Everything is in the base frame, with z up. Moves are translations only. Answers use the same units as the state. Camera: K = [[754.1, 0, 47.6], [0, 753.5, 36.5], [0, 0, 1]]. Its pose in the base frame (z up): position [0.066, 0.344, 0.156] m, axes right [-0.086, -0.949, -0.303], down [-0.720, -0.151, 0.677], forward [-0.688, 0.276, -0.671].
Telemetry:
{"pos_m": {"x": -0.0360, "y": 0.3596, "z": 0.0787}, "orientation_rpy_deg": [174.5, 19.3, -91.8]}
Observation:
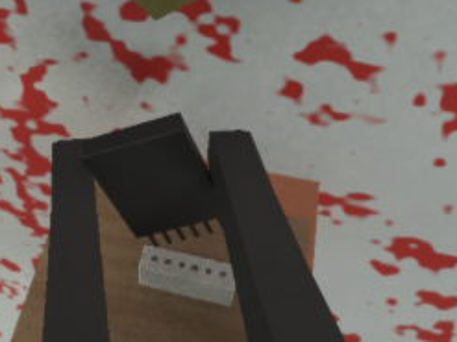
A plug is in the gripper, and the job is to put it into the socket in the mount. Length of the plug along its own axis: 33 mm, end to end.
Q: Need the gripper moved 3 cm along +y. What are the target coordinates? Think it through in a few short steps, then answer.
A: Now at {"x": -0.0360, "y": 0.3596, "z": 0.0787}
Move by {"x": 0.0000, "y": 0.0300, "z": 0.0000}
x: -0.0360 + 0.0000 = -0.0360
y: 0.3596 + 0.0300 = 0.3896
z: 0.0787 + 0.0000 = 0.0787
Answer: {"x": -0.0360, "y": 0.3896, "z": 0.0787}
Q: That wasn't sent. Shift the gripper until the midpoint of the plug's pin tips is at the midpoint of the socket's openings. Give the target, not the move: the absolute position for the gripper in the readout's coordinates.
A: {"x": -0.0461, "y": 0.3596, "z": 0.0787}
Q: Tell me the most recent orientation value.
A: [174.5, 19.3, -91.8]
